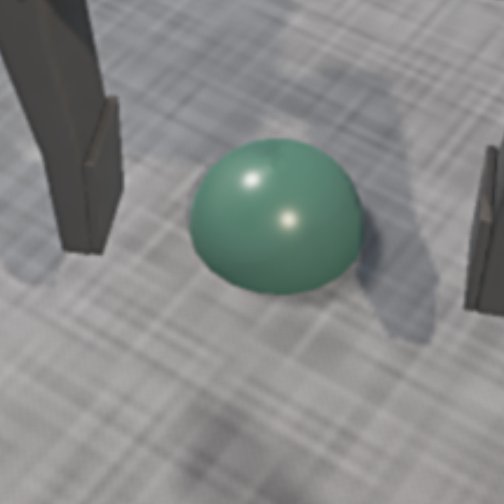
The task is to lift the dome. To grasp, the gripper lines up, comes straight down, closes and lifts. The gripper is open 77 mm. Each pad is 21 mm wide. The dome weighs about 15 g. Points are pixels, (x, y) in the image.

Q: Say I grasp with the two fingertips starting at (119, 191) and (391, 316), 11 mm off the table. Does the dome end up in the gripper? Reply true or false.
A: false
